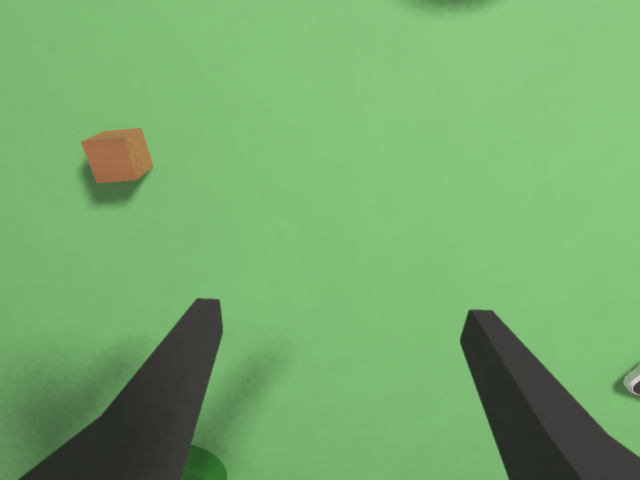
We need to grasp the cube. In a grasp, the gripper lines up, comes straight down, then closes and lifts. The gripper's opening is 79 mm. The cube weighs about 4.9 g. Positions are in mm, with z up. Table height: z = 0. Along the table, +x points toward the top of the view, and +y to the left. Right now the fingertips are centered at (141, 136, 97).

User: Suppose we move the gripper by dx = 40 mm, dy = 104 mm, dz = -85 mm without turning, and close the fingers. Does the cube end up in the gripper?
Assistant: Yes.

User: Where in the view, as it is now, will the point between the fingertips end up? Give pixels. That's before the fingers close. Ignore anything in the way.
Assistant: (118, 130)

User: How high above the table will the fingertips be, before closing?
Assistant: 11 mm

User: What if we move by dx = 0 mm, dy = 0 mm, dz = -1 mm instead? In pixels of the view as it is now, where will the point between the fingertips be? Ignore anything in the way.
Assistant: (343, 316)

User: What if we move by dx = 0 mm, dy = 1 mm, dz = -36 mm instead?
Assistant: (336, 260)
